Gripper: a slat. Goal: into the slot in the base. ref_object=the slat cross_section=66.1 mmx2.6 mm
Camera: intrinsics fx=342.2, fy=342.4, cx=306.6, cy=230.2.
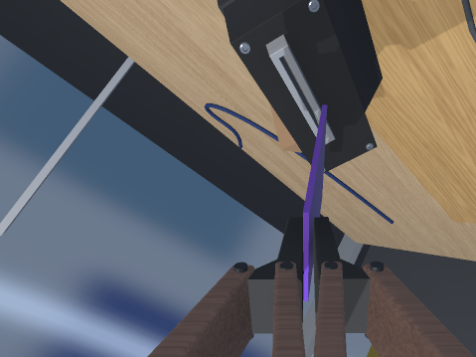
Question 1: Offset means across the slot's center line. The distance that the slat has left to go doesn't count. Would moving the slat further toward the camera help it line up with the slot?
Yes
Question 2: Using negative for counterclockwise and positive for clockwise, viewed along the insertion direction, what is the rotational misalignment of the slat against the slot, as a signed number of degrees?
+24.9°
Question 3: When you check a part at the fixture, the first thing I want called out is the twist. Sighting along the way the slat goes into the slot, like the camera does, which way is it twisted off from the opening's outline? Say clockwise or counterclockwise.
clockwise
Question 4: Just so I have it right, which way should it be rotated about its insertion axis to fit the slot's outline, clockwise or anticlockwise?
Anticlockwise
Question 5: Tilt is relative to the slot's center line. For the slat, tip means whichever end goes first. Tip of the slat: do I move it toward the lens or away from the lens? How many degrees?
Toward the lens, 12.7°
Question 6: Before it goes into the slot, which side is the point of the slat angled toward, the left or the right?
It's angled toward the right.
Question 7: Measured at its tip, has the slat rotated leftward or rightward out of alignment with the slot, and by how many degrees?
Rightward, 17.4°
